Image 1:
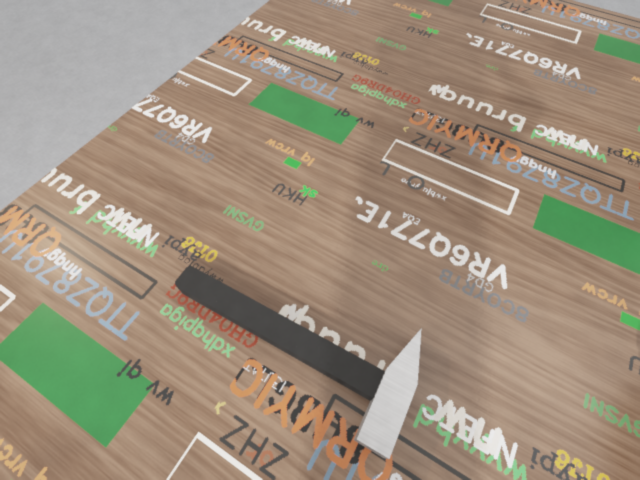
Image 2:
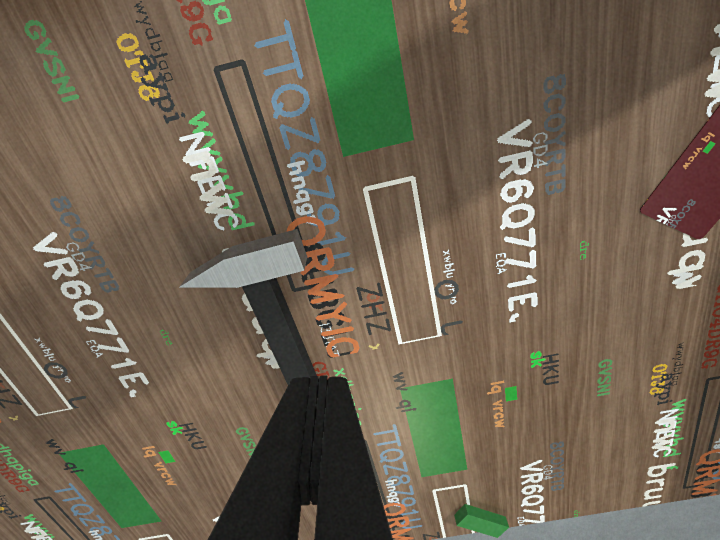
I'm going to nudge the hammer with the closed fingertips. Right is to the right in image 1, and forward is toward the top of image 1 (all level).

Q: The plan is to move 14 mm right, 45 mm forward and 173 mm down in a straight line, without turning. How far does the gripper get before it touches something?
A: About 143 mm
